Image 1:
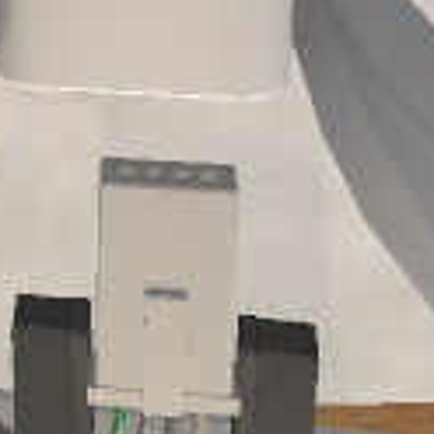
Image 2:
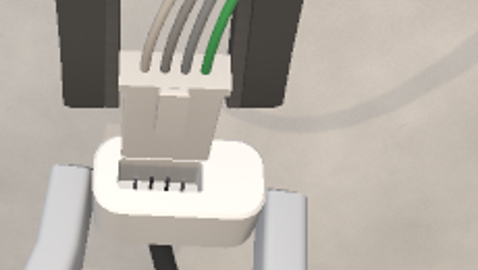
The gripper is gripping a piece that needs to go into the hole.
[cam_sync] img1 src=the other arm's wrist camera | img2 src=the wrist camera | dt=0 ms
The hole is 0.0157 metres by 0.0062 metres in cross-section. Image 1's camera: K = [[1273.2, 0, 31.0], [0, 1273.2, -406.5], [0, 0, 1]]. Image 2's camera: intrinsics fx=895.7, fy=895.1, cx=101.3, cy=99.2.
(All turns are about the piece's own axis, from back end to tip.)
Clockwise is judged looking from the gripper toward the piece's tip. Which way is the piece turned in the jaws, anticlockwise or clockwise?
clockwise
